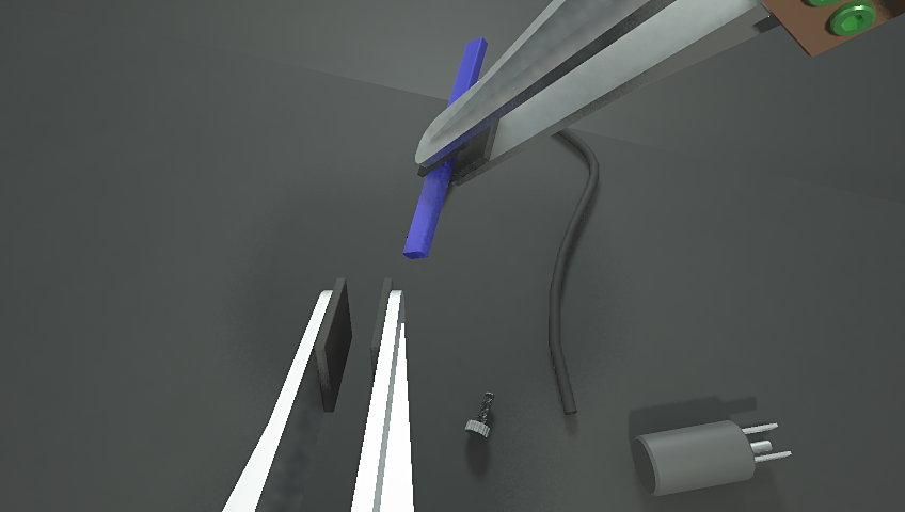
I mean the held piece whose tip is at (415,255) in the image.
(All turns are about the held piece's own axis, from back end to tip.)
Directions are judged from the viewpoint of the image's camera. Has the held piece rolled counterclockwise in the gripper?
No
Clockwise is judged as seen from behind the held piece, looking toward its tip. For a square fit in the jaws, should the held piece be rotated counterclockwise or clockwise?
Clockwise
